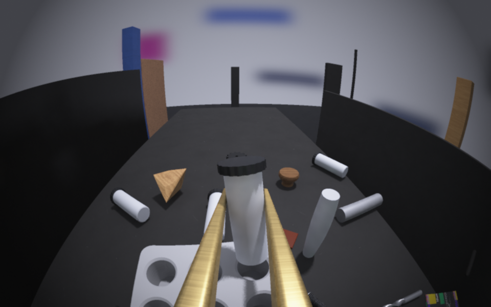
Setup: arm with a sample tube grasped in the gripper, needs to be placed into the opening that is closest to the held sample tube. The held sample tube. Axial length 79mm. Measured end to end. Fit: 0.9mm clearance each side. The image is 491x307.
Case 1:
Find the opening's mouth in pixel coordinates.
[253, 265]
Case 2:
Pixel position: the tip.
[252, 255]
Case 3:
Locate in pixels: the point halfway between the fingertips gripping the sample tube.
[245, 190]
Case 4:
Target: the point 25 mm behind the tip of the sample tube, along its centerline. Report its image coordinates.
[249, 231]
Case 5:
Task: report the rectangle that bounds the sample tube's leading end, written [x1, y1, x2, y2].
[237, 247, 266, 265]
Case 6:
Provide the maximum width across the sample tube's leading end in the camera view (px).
29
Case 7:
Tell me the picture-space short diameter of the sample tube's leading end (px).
18
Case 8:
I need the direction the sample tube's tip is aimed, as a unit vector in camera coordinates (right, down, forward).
[0.10, 0.98, 0.16]
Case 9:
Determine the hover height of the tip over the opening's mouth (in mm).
13
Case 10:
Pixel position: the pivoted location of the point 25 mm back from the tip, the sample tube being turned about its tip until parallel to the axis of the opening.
[253, 237]
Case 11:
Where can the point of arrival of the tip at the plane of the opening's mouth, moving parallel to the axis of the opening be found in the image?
[251, 263]
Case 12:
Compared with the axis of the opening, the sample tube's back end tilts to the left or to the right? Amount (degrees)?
8.2° left
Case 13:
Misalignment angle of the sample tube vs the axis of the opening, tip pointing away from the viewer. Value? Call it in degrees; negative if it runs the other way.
-15.9
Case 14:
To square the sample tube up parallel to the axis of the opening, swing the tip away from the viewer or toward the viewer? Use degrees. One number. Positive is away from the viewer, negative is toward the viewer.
15.9
